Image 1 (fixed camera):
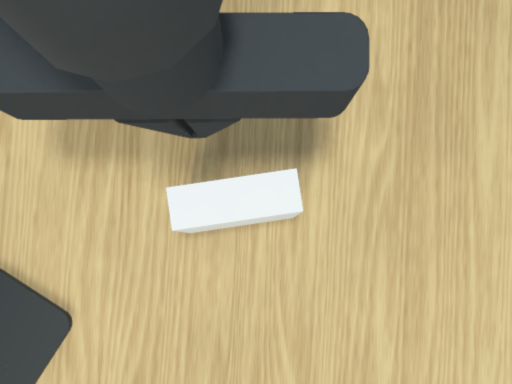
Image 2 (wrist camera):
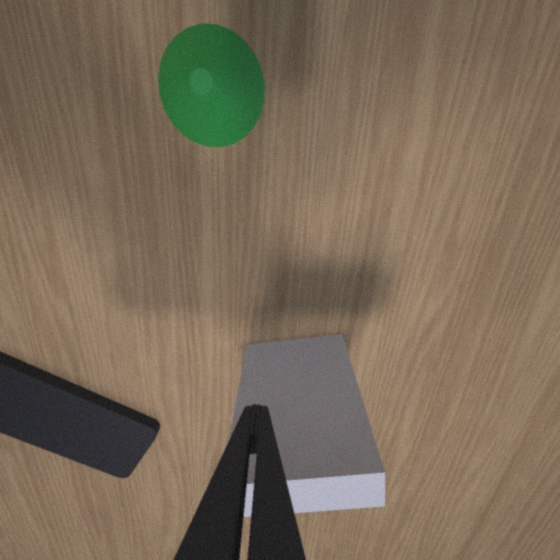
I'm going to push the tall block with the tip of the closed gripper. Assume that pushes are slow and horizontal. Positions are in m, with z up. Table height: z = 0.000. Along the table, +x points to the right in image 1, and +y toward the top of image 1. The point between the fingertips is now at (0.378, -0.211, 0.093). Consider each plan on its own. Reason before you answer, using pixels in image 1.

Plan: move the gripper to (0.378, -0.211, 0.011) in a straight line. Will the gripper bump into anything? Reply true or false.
Path of the gripper's tip: (197, 128) to (207, 148)
Height above the table: 0.093 m to 0.011 m
Nothing is in the way.
Answer: false

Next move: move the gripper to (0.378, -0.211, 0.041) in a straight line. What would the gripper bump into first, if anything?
Path of the gripper's tip: (197, 128) to (204, 142)
Height above the table: 0.093 m to 0.041 m
Nothing is in the way.
Answer: Nothing
